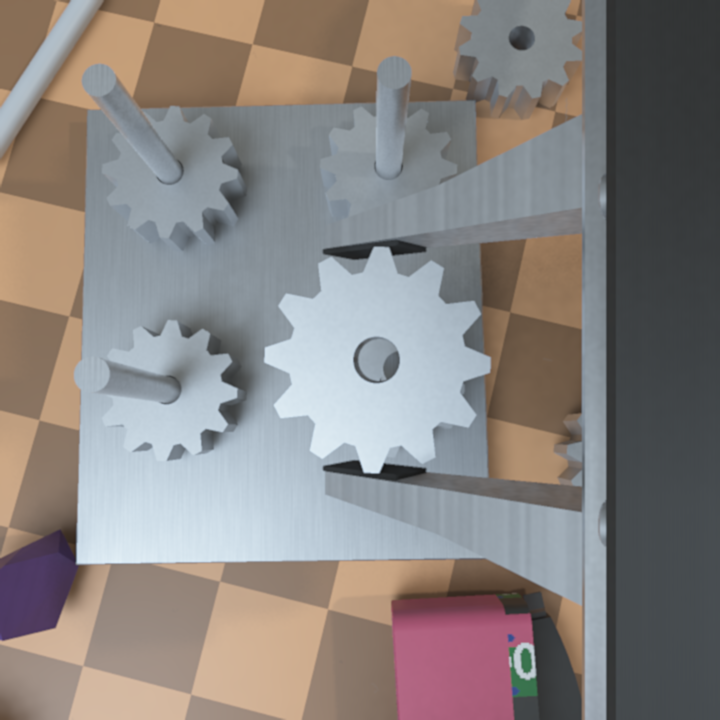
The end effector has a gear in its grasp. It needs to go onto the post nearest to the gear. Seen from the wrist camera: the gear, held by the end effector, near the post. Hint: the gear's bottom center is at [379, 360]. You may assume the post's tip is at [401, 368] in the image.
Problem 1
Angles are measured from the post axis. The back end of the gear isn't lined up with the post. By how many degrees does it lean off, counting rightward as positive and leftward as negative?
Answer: -3°
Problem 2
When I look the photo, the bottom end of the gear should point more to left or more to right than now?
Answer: left
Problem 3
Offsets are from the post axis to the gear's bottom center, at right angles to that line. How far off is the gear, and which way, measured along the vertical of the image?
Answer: 1.1 mm toward the top
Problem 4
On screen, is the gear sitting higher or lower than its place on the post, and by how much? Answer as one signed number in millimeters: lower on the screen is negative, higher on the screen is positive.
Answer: +1.1 mm
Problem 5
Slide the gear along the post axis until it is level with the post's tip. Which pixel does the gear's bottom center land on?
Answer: [379, 362]
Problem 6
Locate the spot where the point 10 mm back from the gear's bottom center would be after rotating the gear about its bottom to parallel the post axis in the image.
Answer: [380, 353]
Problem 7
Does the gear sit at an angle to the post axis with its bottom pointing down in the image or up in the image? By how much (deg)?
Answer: 6° up
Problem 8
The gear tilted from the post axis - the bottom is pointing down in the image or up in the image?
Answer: up
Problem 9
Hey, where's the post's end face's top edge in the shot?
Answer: [401, 350]
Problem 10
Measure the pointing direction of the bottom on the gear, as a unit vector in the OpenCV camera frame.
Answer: [0.06, 0.00, 1.00]
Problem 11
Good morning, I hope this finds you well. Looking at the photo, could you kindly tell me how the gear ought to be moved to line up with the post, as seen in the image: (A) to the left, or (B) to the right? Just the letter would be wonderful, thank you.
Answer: B
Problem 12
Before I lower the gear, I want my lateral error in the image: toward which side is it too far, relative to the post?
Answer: The left.
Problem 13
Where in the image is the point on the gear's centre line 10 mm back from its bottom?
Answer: [377, 360]
